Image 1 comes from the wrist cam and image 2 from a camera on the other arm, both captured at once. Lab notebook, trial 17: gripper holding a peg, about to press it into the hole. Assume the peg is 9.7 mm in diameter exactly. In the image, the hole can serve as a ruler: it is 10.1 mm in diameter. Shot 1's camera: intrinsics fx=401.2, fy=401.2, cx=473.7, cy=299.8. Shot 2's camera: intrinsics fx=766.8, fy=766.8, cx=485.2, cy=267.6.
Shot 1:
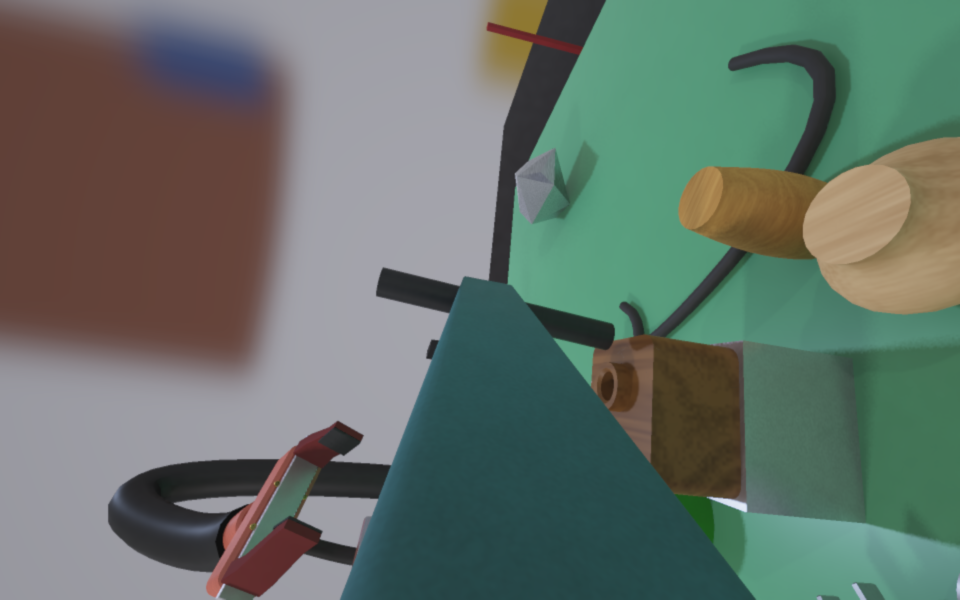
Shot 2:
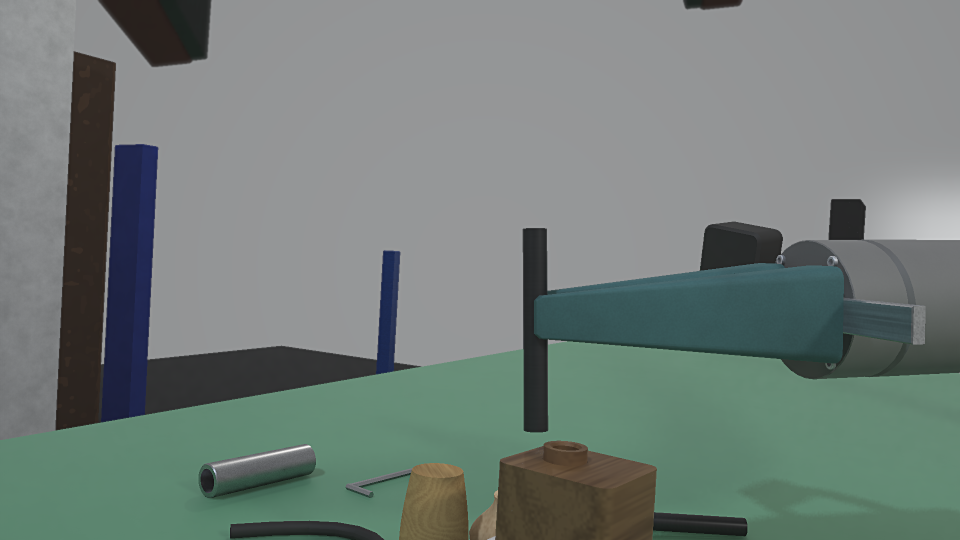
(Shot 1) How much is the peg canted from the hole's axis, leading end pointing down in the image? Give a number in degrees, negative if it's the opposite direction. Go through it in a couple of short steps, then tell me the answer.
Leading end at (607, 336)
50 mm back along its center line: (467, 302)
If it were straight, that would be at (465, 314)
The difference has a component of 11.7 px up in the image
At about 3.03 px/mm, that's 11.7 / 3.03 = 3.9 mm
Its tail end leans asin(3.9 / 50) = 4° that way, so its leading end points down in the image
Answer: 4

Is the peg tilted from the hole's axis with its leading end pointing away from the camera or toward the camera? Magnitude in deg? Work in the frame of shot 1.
1° toward

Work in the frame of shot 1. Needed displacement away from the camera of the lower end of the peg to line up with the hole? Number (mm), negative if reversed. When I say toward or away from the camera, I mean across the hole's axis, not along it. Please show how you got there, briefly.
Shot 1: leading end at (607, 336), hole at (605, 385)
Shot 2: leading end at (535, 430), hole at (565, 446)
Let g be the gap along the axis, d the offset away from shot 1's camera, and s the offset downward in shot 1
s ≈ -16.9 mm
In shot 1 it looks 0.4 mm out along the axis: 0.89 g + 0.46 d + 0.03 s = 0.4
In shot 2 it looks 5.1 mm out along the axis: 0.97 g - 0.19 d - 0.14 s = 5.1
Solving: g = 2.3 mm, d = -2.5 mm
Answer: 2.5

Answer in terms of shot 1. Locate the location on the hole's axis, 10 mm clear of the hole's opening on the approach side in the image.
(578, 381)

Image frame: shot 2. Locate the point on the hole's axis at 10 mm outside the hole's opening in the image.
(567, 419)

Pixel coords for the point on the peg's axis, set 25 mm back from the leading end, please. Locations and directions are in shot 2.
(535, 366)

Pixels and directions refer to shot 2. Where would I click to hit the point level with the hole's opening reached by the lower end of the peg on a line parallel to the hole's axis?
(535, 436)

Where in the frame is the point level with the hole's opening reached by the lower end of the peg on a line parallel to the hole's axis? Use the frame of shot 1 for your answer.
(613, 337)
